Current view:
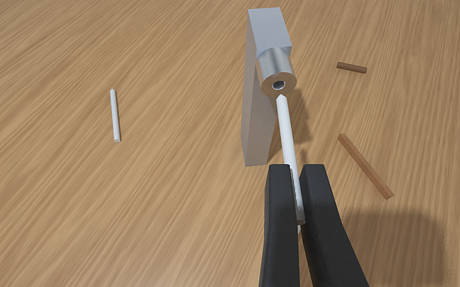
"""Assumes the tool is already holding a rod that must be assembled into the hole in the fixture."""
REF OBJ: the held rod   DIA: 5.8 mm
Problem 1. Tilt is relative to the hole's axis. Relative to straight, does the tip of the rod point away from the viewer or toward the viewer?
away
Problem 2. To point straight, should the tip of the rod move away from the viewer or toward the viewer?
toward
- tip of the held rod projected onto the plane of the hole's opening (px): [278, 84]
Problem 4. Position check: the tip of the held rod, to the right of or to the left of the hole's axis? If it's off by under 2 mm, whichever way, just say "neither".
neither
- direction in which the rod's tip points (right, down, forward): [0.00, -0.81, 0.59]
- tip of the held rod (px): [280, 95]
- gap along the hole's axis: 7.9 mm
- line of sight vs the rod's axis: 45°
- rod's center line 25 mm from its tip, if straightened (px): [290, 132]
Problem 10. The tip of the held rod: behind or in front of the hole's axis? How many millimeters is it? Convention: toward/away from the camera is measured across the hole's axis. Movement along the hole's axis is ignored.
0.7 mm in front
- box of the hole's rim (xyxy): [273, 81, 284, 89]
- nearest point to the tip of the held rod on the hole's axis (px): [281, 95]
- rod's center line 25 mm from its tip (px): [285, 130]
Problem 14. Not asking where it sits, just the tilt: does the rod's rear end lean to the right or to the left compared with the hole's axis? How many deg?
5° left
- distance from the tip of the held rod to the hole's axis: 0.7 mm
